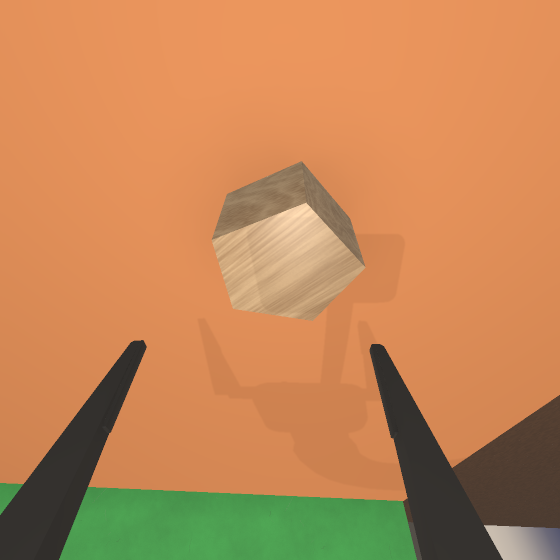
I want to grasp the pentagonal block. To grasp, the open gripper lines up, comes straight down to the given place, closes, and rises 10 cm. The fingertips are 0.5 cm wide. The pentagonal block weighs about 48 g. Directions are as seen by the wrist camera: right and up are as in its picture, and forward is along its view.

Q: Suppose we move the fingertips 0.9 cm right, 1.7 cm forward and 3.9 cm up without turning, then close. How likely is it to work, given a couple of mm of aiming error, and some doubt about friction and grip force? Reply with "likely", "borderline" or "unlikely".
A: likely

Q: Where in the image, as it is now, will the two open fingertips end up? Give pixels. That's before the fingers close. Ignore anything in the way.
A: (181, 253) and (379, 256)

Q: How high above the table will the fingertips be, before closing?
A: 1.1 cm
